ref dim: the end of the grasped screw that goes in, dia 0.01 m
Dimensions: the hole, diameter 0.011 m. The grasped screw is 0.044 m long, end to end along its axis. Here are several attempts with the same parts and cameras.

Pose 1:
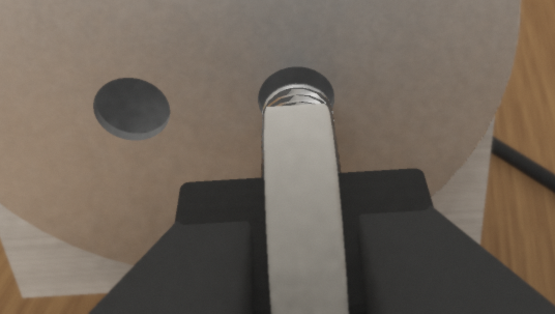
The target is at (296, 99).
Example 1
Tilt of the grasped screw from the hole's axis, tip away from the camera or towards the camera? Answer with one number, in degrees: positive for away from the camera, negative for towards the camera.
0
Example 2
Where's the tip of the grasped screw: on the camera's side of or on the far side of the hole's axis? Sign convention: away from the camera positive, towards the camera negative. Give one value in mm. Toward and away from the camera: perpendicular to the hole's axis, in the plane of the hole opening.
0.0
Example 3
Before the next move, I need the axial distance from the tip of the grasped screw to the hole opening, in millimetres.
3.0 mm

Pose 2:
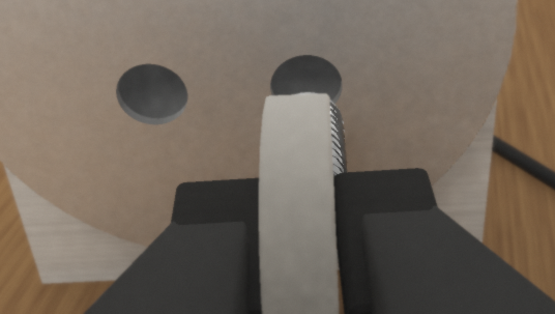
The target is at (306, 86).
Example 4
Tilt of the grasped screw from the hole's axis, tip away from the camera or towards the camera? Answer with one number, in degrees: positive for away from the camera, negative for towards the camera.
3
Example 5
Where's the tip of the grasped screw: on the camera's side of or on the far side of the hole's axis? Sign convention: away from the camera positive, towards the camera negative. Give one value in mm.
-0.1
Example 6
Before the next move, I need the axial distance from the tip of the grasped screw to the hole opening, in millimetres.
9.5 mm

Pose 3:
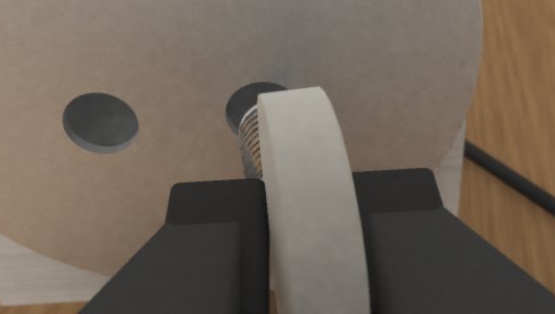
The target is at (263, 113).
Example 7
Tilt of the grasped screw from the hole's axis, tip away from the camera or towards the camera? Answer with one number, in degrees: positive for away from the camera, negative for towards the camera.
8
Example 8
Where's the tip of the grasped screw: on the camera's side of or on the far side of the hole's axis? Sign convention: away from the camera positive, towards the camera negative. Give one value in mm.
0.3
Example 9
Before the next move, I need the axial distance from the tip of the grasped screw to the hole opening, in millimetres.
3.3 mm

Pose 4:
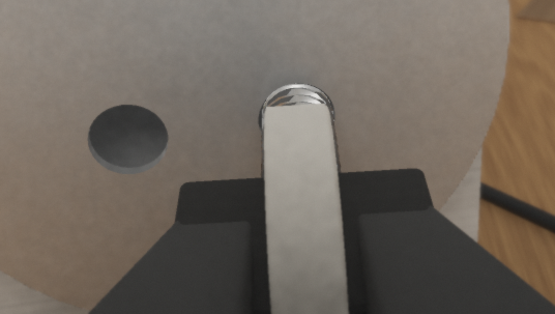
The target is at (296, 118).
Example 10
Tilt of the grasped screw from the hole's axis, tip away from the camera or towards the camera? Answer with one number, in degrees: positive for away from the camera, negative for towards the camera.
-6
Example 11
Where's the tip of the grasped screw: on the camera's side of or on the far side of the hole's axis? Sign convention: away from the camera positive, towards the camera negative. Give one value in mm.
-1.6
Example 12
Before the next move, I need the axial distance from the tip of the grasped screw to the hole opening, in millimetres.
1.0 mm

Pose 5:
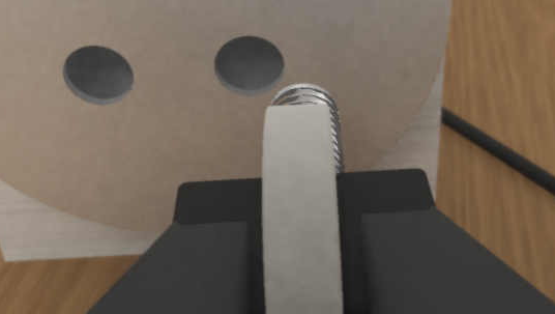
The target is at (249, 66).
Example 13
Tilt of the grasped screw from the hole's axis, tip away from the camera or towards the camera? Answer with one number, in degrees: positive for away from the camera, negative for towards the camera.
0
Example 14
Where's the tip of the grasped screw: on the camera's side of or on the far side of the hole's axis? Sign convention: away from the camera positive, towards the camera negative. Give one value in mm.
-0.6
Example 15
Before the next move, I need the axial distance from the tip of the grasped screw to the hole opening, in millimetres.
12.9 mm

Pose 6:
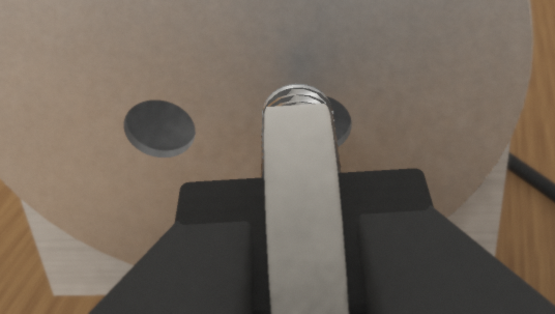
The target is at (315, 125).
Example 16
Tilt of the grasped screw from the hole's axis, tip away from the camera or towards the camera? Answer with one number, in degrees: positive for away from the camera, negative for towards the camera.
0
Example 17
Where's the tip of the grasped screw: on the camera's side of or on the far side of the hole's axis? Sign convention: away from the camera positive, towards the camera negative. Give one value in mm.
-6.1
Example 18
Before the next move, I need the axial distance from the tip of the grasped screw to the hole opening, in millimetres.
5.2 mm

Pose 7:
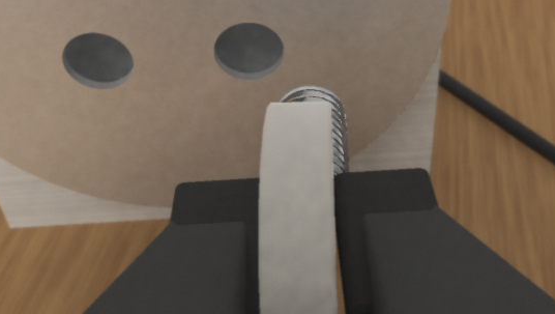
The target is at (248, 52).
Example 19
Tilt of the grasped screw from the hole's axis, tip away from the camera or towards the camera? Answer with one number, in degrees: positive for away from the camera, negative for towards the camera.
7
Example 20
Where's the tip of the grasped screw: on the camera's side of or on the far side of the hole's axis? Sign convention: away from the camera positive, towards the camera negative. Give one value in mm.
0.4
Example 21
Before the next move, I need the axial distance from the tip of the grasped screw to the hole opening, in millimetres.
14.5 mm

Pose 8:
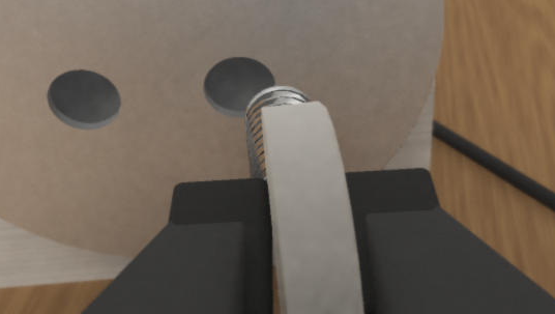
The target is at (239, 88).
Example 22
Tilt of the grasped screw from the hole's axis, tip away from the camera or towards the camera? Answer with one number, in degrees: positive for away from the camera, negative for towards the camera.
1
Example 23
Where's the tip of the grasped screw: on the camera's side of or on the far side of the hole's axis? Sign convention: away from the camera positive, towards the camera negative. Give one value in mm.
-1.5
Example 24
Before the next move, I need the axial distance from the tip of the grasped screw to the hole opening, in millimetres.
9.6 mm
